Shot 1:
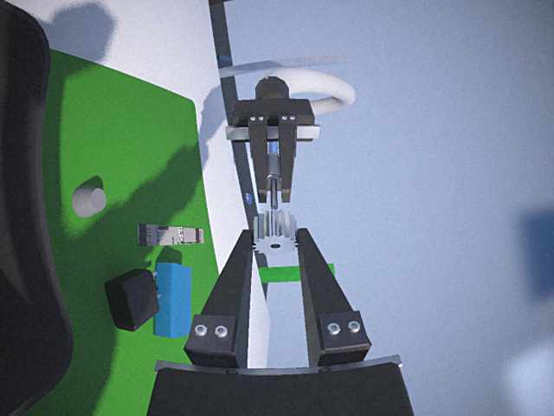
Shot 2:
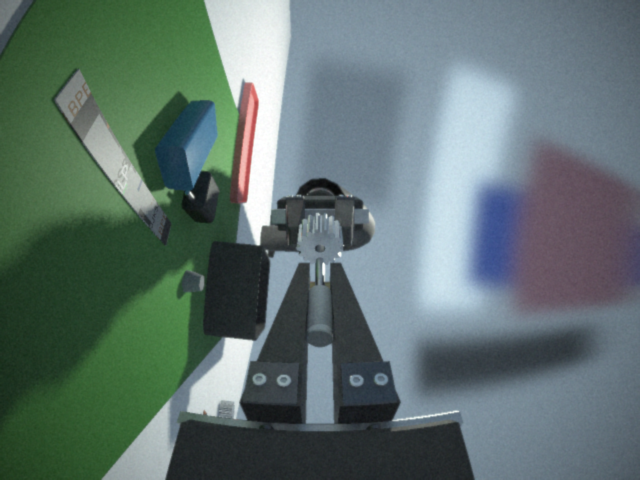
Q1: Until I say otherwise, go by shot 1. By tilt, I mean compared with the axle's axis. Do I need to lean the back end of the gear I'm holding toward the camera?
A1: Yes.

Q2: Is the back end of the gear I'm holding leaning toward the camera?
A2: No.

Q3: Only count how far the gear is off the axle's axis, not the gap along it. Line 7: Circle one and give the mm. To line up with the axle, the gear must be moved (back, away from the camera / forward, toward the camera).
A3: Forward, toward the camera, 2 mm

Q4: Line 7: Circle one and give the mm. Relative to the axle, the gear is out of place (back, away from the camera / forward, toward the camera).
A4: Back, away from the camera, 2 mm

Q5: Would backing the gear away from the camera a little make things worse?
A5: Yes
